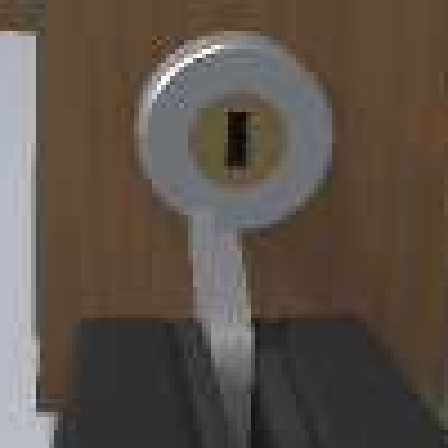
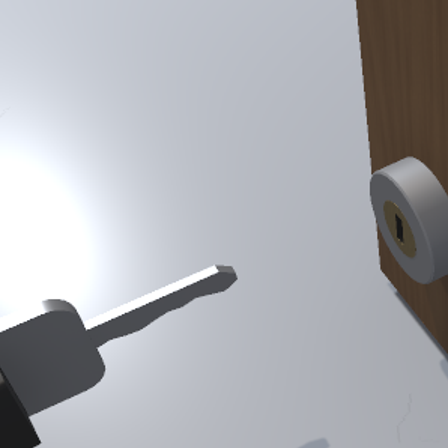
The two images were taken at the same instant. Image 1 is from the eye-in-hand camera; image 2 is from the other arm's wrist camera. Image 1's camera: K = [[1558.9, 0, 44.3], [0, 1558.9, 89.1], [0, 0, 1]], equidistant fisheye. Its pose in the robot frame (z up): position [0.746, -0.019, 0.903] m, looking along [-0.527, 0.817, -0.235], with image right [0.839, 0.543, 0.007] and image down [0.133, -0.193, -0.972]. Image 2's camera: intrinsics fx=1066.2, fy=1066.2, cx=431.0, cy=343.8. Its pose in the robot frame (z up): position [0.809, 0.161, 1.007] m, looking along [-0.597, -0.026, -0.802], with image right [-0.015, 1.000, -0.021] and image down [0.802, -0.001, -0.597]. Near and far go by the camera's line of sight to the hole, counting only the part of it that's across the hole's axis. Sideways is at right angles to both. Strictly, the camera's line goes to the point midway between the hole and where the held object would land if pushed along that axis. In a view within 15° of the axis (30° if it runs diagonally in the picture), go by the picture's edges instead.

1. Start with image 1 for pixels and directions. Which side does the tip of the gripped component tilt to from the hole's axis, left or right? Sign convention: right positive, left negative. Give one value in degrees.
4
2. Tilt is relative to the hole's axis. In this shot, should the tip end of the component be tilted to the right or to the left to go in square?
It should be tilted to the left.
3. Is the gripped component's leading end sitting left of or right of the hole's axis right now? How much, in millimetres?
7 mm left
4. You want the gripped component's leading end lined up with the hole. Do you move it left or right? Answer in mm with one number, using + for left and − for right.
-7
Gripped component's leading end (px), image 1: (199, 224)
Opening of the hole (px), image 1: (238, 139)
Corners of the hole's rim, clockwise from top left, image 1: (228, 112), (249, 112), (247, 167), (226, 167)
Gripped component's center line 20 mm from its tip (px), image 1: (207, 302)
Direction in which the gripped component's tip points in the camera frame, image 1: [0.06, -0.27, 0.96]
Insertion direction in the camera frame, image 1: [0.00, -0.23, 0.97]
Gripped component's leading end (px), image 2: (234, 272)
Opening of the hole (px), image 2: (399, 229)
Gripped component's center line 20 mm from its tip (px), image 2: (136, 316)
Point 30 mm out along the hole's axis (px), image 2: (263, 293)
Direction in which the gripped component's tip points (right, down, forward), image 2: [0.87, -0.42, 0.24]
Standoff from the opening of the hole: 32 mm
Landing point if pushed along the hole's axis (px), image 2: (379, 206)
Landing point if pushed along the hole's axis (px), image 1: (174, 141)
